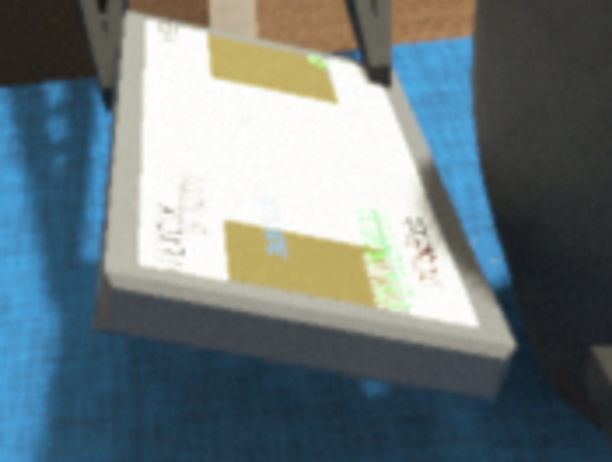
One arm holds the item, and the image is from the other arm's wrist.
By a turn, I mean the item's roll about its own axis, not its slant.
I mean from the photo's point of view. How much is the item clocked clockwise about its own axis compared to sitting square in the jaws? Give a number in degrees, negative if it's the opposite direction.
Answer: 17
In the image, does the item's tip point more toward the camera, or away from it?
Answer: toward
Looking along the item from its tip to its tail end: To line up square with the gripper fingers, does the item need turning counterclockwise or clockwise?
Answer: counterclockwise
